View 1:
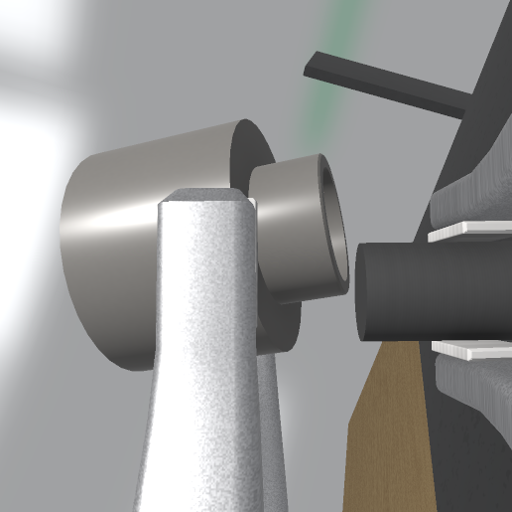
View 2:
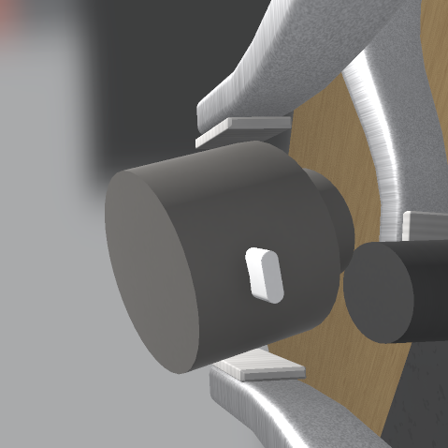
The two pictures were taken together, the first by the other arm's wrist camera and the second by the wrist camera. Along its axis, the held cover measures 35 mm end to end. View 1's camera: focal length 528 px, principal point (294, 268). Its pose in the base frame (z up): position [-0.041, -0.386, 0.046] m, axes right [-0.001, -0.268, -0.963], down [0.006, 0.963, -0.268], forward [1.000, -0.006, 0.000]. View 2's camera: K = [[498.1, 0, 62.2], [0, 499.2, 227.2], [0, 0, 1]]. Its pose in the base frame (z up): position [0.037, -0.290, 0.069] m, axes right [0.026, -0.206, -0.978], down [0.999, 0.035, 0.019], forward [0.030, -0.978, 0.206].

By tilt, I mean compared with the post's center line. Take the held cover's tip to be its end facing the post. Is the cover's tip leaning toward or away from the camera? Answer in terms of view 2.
It's leaning away from the camera.
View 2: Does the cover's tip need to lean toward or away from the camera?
It needs to lean toward the camera.
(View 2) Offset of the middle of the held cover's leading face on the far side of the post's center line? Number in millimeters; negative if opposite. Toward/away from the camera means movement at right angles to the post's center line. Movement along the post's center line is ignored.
10
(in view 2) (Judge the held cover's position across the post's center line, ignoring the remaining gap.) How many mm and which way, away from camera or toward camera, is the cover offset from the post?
10 mm away from the camera.
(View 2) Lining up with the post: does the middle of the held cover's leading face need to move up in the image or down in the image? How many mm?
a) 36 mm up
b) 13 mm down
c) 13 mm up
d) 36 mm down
b
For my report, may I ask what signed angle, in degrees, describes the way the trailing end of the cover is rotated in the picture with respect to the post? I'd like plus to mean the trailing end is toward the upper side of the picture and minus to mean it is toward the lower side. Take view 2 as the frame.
-13°
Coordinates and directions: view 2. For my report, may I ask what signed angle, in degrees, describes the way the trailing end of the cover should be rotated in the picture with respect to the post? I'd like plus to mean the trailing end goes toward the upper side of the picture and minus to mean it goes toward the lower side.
+13°
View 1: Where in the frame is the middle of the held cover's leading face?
(336, 224)
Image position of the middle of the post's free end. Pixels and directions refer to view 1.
(360, 292)
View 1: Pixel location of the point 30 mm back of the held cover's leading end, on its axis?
(159, 256)
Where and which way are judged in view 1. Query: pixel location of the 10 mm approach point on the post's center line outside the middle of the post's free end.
(303, 292)
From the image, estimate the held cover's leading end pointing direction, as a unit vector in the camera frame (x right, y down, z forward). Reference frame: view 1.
[0.96, -0.16, -0.21]
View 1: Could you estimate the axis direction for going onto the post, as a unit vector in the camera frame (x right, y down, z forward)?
[1.00, -0.01, 0.00]
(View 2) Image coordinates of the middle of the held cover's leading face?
(309, 223)
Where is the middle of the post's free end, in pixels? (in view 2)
(374, 292)
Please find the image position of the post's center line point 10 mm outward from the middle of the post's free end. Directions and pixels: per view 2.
(319, 294)
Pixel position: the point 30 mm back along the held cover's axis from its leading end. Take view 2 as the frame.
(170, 263)
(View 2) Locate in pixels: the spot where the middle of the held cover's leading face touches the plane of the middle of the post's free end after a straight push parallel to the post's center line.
(334, 222)
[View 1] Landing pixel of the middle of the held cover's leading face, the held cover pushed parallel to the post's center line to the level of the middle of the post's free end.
(368, 223)
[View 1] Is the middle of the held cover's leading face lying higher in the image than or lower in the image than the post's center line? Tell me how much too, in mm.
higher, 11 mm
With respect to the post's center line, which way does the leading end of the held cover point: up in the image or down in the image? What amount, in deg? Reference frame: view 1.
up, 9°
